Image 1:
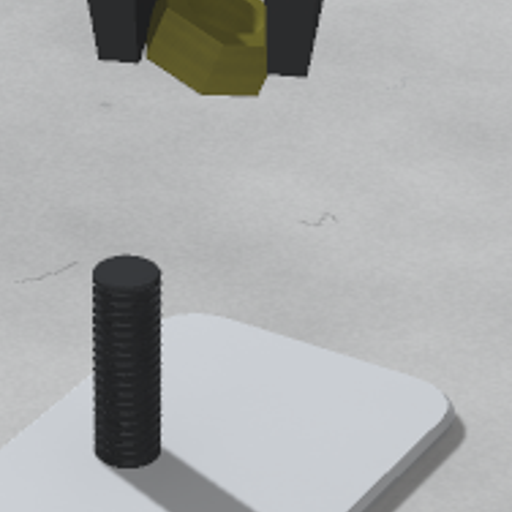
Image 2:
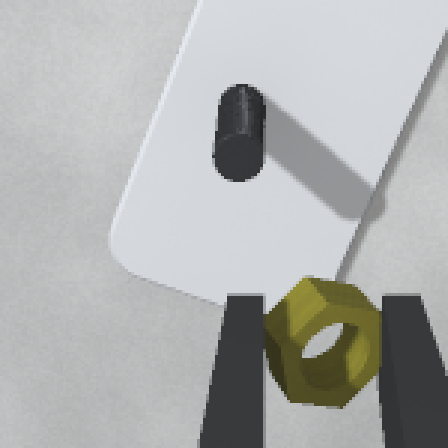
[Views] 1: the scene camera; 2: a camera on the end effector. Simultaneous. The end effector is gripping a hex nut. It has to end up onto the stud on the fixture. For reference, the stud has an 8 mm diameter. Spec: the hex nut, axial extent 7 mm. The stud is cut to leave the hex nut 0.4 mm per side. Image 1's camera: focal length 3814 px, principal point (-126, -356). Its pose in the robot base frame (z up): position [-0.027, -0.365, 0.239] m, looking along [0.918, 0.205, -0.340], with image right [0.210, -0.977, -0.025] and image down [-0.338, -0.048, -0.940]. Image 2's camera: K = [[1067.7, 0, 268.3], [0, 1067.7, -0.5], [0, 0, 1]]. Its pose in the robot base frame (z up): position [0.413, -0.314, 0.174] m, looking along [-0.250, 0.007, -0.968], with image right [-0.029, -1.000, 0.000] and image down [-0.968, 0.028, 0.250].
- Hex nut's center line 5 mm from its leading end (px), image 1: (218, 23)
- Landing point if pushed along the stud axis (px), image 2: (303, 212)
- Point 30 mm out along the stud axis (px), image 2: (231, 256)
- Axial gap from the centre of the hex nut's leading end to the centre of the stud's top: 31.3 mm
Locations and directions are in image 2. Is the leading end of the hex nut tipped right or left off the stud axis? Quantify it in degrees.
Left, 21°
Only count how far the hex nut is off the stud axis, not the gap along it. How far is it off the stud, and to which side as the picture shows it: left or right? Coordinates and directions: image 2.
9.7 mm to the right
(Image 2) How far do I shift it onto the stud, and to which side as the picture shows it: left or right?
9.7 mm to the left
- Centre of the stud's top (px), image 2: (238, 158)
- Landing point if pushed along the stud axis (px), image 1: (200, 317)
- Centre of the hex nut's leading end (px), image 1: (201, 61)
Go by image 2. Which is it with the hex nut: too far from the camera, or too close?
Too far from the camera, 8.8 mm.
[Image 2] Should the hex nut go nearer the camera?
Yes
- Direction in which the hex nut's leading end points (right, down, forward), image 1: [-0.33, 0.85, 0.42]
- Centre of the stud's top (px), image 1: (126, 270)
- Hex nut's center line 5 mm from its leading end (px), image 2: (328, 348)
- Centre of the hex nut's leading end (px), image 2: (311, 326)
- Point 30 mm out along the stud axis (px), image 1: (126, 29)
